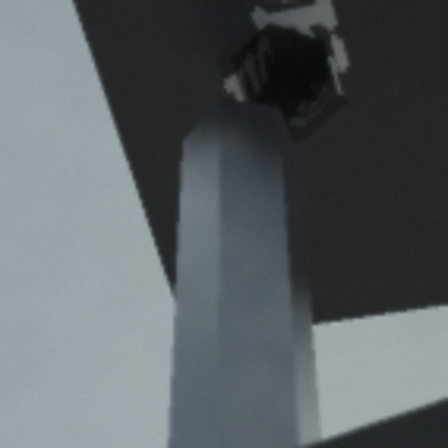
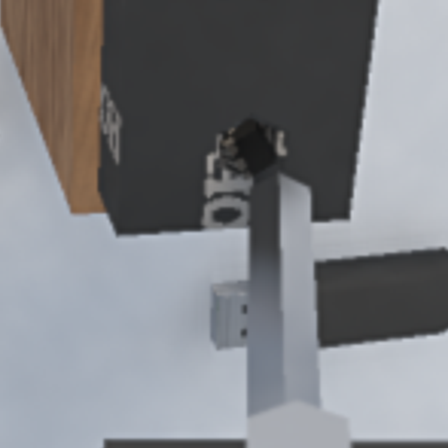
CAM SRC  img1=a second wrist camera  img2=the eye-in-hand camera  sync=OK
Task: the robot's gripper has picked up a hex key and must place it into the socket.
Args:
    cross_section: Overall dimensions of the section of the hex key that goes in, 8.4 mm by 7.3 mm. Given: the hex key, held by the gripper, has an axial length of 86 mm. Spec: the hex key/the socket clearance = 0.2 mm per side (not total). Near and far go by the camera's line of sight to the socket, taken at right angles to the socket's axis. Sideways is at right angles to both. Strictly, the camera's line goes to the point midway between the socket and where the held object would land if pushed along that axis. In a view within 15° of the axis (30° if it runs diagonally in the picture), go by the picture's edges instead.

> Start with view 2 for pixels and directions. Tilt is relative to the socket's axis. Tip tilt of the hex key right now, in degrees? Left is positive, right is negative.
-14°
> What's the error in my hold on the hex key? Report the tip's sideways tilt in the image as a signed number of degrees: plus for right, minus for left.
14°
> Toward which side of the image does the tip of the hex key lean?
Right
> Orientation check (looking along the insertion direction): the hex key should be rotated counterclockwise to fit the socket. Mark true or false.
False
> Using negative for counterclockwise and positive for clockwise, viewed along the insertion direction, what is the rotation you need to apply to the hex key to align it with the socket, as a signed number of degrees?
+4°
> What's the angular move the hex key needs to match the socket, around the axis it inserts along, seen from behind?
4 degrees clockwise
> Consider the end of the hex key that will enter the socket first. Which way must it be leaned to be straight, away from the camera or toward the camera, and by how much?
Toward the camera, 8°
